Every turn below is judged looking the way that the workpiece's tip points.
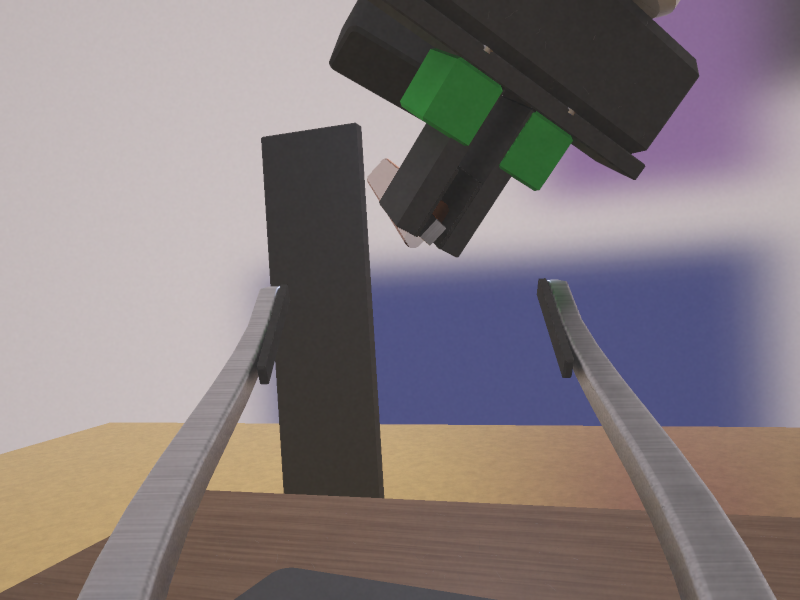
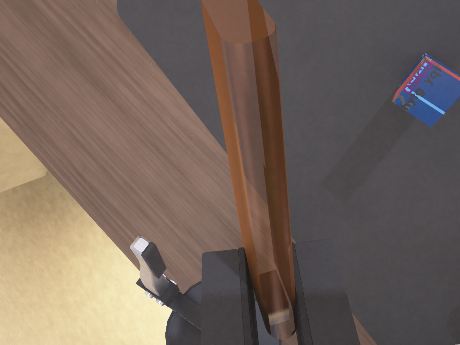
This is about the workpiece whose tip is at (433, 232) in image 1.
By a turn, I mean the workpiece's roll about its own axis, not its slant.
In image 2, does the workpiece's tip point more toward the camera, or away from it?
Away
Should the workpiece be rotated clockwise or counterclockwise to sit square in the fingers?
Clockwise
